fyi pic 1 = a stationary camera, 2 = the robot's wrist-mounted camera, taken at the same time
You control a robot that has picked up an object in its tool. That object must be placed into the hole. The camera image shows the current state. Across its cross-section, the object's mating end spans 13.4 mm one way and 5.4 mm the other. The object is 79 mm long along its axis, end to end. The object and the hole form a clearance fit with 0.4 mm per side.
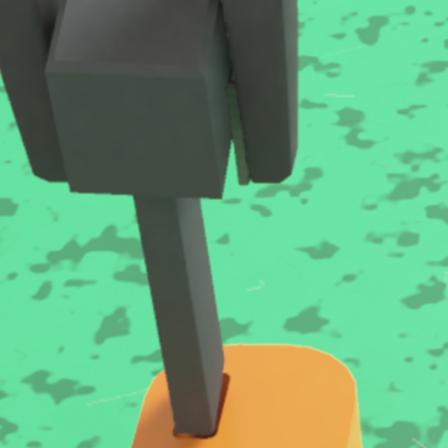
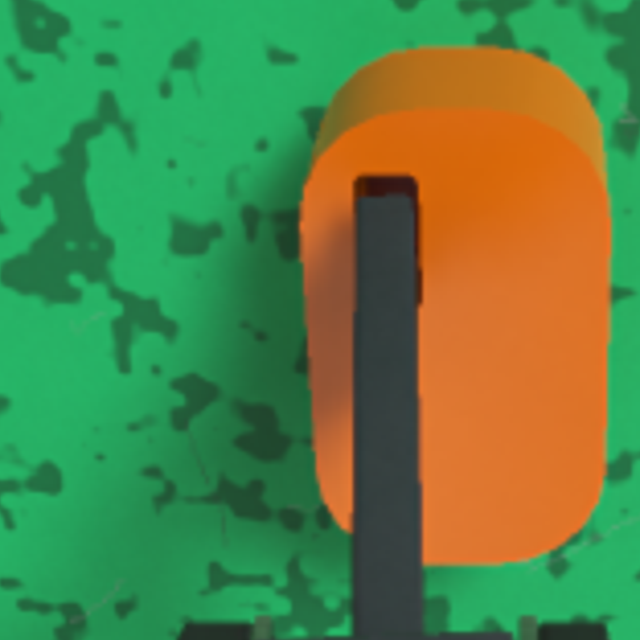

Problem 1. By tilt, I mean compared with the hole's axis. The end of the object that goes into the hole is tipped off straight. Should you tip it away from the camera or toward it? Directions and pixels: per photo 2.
away
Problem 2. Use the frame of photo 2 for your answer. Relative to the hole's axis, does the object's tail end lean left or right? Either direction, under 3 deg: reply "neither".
right
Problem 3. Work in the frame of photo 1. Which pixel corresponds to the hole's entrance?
[201, 405]
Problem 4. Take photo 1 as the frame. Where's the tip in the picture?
[200, 394]
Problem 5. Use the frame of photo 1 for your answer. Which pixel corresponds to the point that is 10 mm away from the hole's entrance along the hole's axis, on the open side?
[193, 349]
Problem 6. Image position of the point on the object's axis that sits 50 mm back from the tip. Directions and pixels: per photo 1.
[161, 165]
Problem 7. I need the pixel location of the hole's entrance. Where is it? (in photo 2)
[388, 244]
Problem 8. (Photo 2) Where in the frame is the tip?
[386, 252]
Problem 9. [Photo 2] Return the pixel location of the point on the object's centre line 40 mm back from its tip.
[389, 564]
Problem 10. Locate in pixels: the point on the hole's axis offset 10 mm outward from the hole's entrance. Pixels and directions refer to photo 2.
[381, 287]
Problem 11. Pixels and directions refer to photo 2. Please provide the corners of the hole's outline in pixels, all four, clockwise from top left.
[351, 173], [418, 173], [422, 311], [358, 311]
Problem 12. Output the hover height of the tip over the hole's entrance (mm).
2.0 mm
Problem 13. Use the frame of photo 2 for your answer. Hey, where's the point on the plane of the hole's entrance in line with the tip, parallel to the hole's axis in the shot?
[388, 244]
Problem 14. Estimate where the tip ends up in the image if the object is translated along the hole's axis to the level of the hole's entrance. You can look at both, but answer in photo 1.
[201, 405]
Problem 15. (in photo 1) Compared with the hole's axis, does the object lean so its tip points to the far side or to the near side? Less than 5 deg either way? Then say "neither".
far side
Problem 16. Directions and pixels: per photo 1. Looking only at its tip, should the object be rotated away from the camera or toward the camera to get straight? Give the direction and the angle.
Toward the camera, 16°
